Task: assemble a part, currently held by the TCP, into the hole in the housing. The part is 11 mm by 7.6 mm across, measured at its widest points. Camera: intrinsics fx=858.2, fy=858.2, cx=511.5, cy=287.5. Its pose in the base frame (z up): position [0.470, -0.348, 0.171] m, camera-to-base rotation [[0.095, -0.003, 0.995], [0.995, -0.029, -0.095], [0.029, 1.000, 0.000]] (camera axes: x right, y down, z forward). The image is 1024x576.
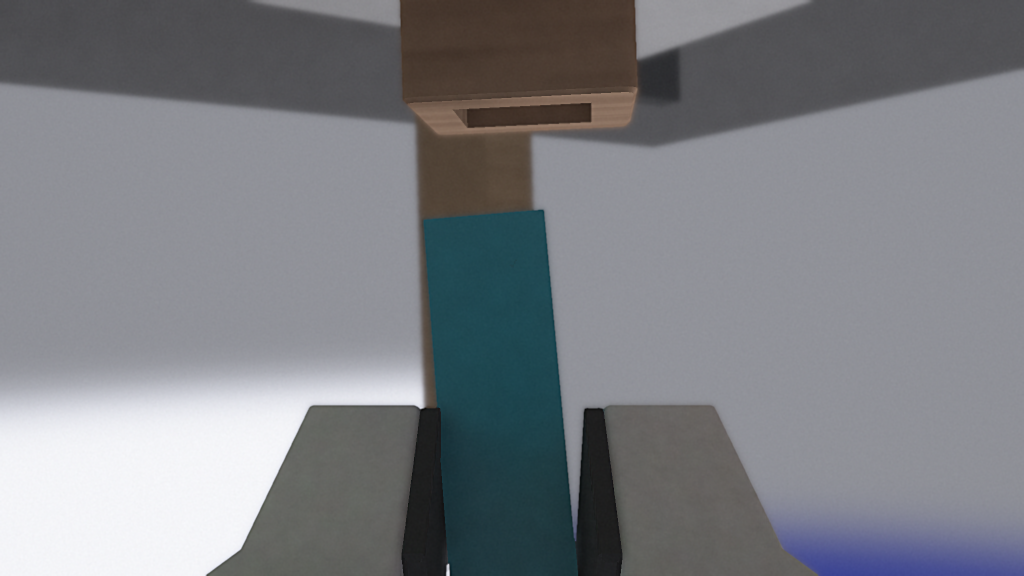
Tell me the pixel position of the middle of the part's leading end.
(485, 222)
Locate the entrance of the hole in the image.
(525, 116)
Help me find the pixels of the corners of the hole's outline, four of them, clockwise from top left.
(452, 109), (591, 102), (591, 122), (467, 128)
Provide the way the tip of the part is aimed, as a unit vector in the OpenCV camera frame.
[-0.09, -0.99, 0.12]
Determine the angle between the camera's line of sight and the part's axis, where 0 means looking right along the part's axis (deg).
79
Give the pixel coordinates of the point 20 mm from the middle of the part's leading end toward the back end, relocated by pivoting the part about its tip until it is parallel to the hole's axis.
(491, 434)
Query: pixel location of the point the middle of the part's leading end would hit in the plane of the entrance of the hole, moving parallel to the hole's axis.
(482, 115)
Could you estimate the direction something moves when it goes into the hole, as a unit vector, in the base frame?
[0.00, 0.00, -1.00]
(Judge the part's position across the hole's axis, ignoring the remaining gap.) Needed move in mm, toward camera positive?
-1 mm
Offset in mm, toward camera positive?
1 mm
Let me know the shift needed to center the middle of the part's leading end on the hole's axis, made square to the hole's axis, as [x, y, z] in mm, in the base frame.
[1.1, 4.0, 0.0]
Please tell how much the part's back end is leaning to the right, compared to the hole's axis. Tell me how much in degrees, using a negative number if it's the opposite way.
3
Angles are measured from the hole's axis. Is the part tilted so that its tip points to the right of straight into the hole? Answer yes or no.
no
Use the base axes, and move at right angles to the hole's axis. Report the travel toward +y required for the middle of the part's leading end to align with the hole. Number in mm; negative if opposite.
4
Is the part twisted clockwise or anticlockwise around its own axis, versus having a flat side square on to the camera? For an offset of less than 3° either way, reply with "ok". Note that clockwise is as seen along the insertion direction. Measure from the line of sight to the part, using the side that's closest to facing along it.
ok
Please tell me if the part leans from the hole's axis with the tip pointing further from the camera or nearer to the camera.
Further
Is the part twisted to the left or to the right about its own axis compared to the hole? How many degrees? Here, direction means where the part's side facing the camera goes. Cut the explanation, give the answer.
5° right
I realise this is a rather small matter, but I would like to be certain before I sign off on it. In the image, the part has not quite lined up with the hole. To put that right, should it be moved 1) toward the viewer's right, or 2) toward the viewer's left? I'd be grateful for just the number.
1
